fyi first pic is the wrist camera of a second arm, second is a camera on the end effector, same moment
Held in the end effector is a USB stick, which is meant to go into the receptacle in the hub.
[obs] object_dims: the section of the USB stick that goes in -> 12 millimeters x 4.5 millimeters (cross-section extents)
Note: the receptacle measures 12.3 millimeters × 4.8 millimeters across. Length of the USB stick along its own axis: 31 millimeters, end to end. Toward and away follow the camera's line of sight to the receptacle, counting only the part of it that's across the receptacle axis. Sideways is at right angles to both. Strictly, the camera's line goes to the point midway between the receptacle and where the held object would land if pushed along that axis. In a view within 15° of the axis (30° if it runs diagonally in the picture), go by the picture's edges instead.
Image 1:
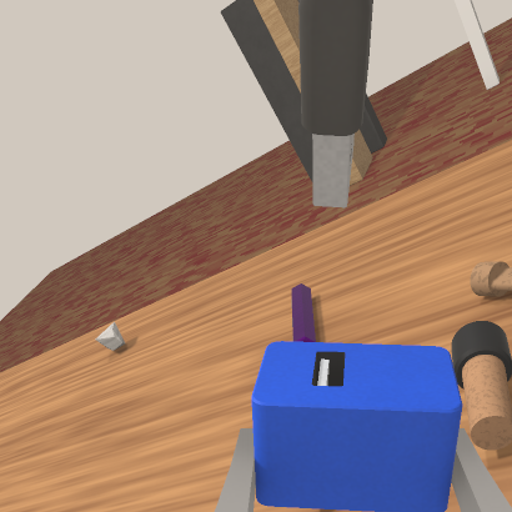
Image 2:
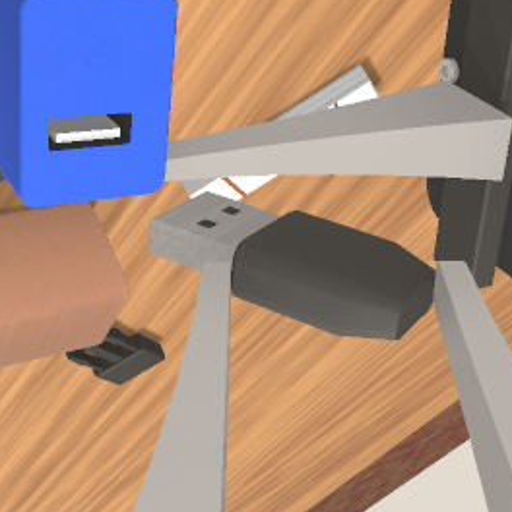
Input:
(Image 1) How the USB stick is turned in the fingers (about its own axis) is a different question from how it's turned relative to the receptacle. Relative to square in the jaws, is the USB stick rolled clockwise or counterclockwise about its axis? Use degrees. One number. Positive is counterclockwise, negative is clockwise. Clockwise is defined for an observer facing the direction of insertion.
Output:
-13
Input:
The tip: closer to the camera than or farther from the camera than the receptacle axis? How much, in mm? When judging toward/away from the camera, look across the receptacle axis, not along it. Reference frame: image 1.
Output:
0.1 mm closer
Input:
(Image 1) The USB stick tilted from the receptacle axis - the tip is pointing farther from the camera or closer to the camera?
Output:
farther
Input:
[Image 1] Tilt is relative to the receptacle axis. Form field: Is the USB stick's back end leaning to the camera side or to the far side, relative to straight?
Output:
The back end leans 31° to the camera side.
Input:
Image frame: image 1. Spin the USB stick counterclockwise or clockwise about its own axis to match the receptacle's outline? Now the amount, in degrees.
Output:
2° counterclockwise
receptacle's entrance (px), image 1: (329, 368)
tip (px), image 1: (333, 175)
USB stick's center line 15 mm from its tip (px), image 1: (336, 70)
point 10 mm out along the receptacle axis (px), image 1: (330, 308)
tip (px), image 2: (177, 220)
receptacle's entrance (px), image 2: (90, 131)
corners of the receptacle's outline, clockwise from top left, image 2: (48, 119), (132, 112), (130, 143), (48, 151)
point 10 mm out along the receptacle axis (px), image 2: (117, 159)
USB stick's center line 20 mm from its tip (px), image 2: (325, 272)
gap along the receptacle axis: 28.9 mm
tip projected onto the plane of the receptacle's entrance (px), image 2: (91, 131)
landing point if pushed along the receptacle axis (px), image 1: (329, 368)
